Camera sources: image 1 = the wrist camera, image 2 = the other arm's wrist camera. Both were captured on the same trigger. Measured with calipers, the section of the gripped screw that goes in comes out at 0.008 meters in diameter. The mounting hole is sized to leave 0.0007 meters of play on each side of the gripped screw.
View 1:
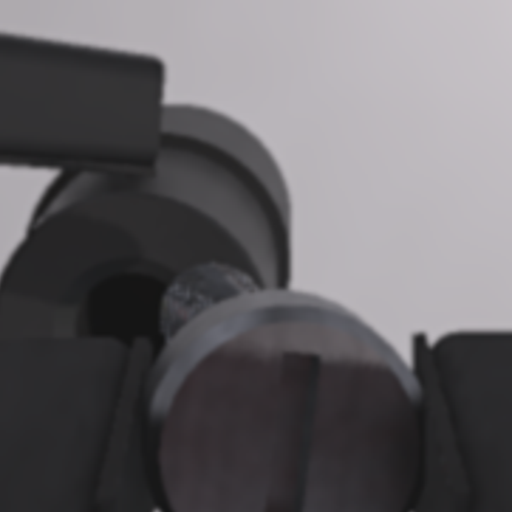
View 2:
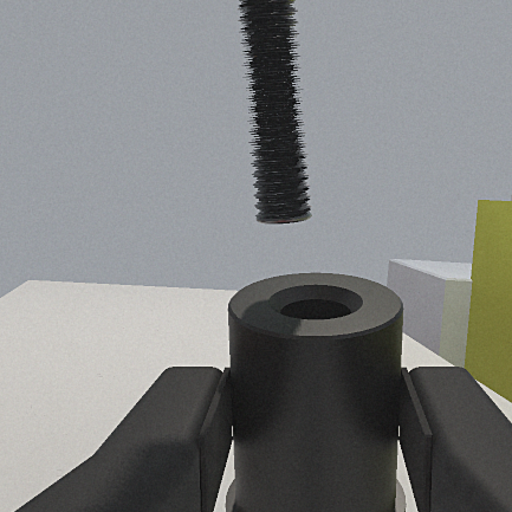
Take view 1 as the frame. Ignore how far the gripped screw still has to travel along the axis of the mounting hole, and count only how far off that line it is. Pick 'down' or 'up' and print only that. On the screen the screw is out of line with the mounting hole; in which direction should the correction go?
down
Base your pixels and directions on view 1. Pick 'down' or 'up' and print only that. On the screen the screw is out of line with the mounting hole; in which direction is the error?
up
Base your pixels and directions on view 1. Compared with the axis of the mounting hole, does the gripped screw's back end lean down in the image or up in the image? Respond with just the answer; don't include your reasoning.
up
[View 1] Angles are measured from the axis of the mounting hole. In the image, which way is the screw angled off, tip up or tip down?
Tip down
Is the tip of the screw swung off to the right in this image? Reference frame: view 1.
No.
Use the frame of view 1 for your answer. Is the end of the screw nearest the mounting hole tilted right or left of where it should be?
left
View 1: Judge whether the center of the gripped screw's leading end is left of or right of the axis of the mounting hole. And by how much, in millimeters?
right, 7.1 mm
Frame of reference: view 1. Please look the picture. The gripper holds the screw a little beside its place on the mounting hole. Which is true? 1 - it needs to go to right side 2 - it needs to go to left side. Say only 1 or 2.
2
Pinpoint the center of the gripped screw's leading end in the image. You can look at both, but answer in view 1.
(211, 312)
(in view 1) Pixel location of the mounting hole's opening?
(130, 332)
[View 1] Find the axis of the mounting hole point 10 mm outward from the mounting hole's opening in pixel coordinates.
(119, 360)
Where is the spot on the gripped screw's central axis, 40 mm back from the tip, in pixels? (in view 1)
(270, 415)
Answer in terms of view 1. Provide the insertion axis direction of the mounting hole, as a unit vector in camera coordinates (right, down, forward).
[-0.01, -0.13, 0.99]
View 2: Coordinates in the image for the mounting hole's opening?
(315, 301)
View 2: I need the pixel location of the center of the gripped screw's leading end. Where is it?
(284, 219)
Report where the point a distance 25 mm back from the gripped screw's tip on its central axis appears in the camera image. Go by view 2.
(269, 29)
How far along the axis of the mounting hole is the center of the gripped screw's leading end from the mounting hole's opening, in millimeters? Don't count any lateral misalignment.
9.4 mm
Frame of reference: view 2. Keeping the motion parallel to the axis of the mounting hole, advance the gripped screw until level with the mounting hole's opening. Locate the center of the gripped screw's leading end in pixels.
(285, 283)
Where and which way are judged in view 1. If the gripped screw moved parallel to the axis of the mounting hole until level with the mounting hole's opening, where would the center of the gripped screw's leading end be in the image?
(215, 289)
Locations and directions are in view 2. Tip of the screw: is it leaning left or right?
Right.
